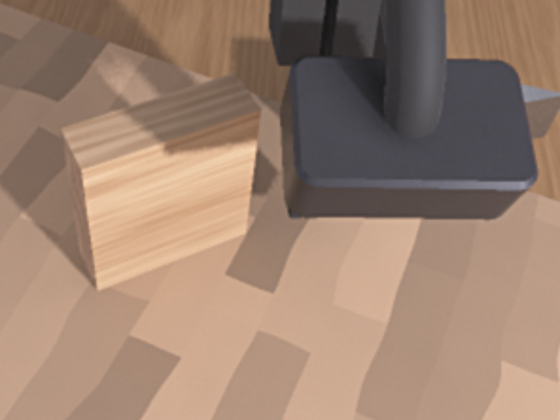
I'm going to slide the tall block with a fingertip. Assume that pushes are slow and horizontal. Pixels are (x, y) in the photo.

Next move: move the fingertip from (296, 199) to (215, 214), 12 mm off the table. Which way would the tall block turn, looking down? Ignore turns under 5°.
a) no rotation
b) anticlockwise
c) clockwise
a
